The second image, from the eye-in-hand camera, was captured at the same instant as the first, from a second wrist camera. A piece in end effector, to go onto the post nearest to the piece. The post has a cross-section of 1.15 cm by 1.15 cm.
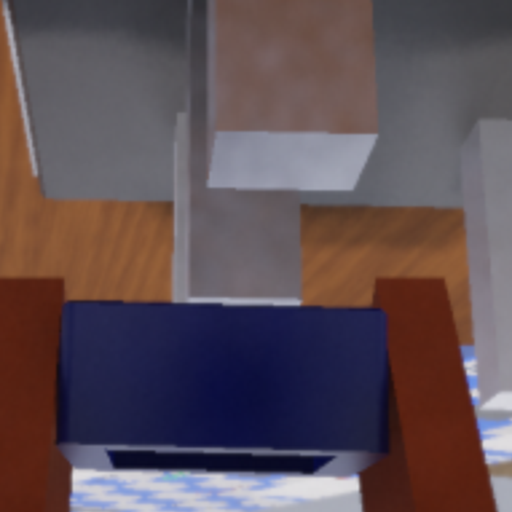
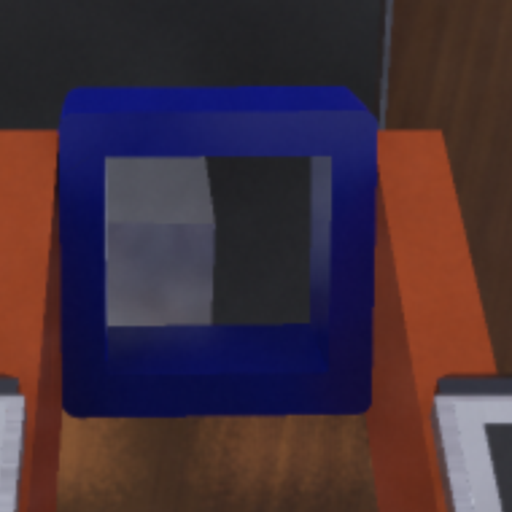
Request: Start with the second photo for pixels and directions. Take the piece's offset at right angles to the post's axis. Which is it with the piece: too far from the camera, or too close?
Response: Too close to the camera, 9.0 mm.
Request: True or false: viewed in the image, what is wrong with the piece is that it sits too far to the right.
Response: True
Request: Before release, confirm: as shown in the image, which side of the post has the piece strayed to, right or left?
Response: Right
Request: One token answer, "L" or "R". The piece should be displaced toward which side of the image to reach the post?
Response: L
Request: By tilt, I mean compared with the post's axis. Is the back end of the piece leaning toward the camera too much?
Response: Yes
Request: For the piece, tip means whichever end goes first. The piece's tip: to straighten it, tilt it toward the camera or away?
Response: Toward, by 3.8°.
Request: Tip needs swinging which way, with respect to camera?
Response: Toward the camera.
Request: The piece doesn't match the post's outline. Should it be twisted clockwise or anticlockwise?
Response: clockwise
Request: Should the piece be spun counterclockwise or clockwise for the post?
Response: Clockwise
